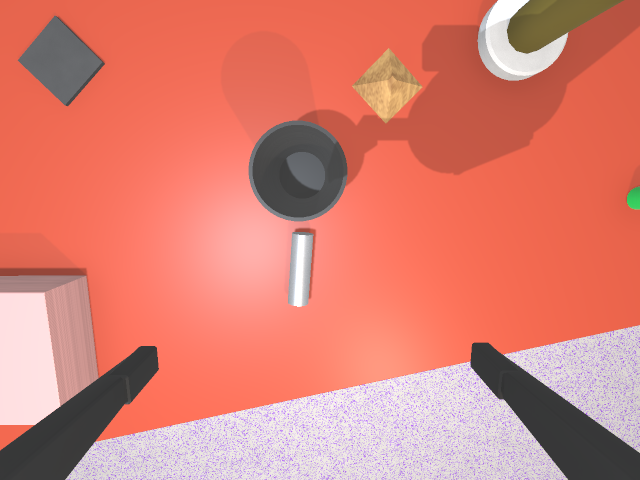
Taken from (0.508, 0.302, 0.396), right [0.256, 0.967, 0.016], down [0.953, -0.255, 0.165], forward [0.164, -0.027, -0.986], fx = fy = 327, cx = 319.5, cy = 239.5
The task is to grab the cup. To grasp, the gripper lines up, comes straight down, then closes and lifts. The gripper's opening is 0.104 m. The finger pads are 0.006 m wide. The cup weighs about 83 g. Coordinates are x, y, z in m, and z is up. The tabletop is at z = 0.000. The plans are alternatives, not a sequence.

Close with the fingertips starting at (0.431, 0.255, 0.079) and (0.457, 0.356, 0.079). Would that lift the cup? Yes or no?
No

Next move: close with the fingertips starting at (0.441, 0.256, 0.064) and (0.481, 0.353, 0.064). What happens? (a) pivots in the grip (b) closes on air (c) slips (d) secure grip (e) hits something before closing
c

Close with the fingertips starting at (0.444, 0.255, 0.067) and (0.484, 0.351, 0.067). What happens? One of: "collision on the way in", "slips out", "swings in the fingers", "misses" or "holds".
slips out

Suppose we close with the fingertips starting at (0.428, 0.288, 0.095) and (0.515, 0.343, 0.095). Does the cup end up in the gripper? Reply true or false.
false

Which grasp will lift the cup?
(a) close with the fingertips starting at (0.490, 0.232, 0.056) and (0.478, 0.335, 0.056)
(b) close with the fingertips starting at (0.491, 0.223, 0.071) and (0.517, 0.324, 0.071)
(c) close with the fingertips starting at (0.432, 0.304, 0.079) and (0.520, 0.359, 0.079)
(a)

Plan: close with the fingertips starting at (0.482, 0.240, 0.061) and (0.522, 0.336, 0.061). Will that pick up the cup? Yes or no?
Yes

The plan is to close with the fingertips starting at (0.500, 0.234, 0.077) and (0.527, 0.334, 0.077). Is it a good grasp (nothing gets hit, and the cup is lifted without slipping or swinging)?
Yes.

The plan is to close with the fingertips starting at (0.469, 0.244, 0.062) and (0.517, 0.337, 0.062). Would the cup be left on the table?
No.

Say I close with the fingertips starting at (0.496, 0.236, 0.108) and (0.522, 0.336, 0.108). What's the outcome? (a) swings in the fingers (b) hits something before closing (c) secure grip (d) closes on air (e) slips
d

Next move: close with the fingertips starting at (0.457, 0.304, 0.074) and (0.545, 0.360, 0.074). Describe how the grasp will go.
A finger hits the cup on the way in.
